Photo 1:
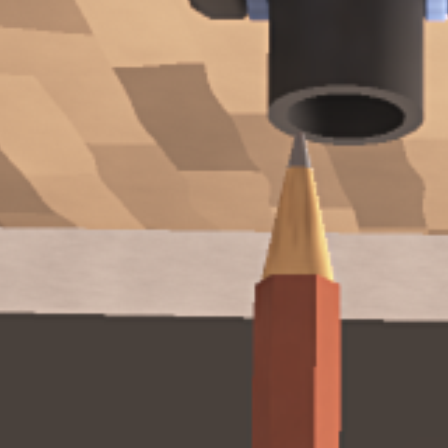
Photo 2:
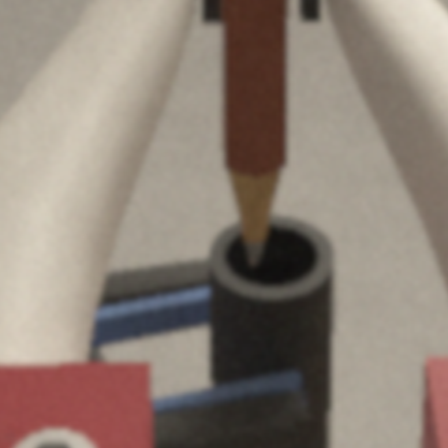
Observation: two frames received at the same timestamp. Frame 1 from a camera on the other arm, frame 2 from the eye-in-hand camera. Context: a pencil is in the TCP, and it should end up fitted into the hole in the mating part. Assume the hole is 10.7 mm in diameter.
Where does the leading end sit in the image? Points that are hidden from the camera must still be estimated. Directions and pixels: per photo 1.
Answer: (299, 133)

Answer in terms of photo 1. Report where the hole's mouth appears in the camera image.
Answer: (345, 116)

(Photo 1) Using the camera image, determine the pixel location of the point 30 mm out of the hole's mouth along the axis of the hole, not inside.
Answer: (342, 444)

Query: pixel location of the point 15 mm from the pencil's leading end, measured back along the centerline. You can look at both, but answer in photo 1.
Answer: (297, 297)

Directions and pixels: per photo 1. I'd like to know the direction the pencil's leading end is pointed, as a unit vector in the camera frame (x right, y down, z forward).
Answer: [0.00, -0.98, 0.17]

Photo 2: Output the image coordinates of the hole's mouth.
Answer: (271, 255)

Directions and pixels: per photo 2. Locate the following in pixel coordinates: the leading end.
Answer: (254, 262)

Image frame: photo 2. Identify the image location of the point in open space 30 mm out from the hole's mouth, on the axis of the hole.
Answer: (273, 25)

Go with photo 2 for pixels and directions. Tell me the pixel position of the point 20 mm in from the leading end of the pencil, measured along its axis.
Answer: (254, 108)

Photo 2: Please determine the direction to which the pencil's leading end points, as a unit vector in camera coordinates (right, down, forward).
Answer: [0.00, 0.92, 0.40]

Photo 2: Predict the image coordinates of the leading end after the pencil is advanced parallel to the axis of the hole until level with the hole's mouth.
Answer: (254, 280)

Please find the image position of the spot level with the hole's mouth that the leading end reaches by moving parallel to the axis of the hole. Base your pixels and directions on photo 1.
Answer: (300, 107)

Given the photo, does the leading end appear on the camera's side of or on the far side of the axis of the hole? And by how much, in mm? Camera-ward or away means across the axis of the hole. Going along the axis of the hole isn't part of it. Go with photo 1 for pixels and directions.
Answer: 2 mm to the camera's side

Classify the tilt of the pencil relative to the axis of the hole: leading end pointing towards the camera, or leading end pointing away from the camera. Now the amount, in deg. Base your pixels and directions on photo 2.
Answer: 0°
